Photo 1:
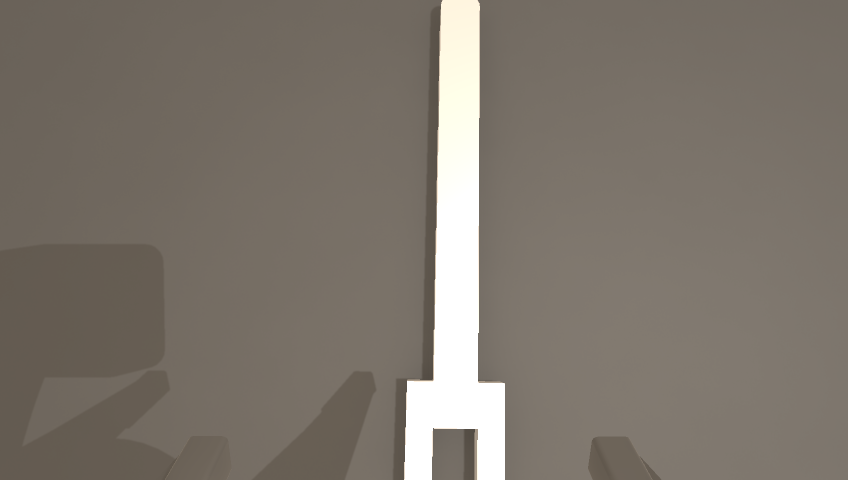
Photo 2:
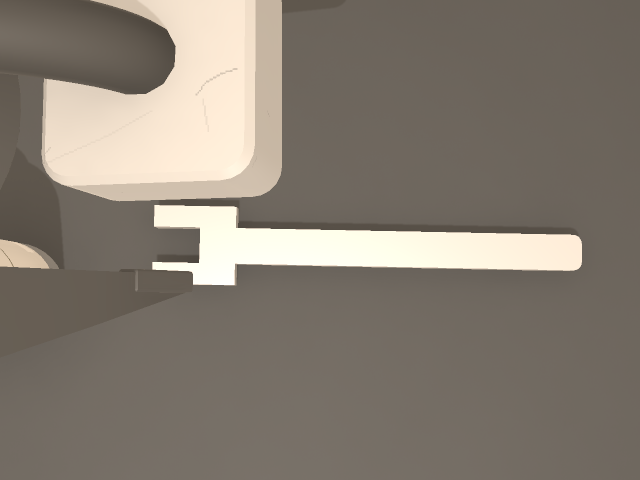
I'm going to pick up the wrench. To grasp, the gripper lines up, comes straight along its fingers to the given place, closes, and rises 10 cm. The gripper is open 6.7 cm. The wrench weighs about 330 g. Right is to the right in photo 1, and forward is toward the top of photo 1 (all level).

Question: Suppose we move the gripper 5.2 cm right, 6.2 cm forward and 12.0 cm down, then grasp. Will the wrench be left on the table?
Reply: Yes.

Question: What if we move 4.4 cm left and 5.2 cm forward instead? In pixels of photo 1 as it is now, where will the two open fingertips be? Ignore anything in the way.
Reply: [27, 181] and [359, 184]

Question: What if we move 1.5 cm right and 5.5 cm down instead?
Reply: [346, 415] and [579, 415]

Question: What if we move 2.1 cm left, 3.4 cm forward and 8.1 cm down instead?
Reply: [252, 302] and [447, 303]

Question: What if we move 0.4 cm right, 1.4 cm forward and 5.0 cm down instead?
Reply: [306, 365] and [542, 366]

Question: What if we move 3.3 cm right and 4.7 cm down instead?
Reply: [409, 418] and [653, 418]

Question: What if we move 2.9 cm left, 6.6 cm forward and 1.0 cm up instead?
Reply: [79, 96] and [433, 101]
